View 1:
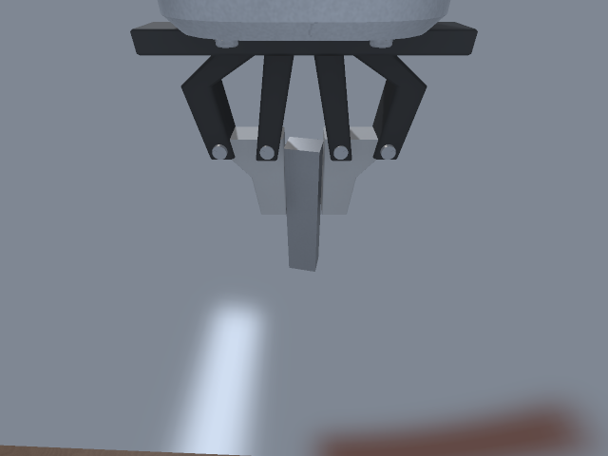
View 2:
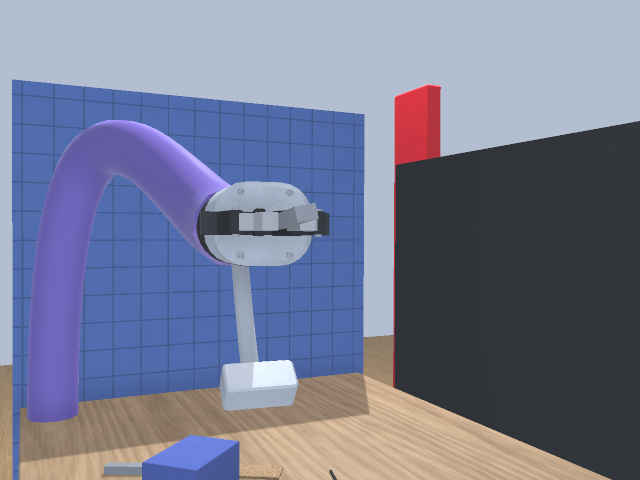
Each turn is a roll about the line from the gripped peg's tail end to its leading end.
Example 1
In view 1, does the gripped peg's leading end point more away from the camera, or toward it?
away

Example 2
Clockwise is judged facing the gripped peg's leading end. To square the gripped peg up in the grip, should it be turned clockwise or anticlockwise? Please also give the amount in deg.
clockwise, 12 degrees

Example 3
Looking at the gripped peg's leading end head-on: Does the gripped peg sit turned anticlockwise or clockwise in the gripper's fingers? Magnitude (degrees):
anticlockwise, 12 degrees

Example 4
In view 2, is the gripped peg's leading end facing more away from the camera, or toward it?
toward

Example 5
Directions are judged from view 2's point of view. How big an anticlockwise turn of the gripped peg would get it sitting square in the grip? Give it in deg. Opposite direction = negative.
-12
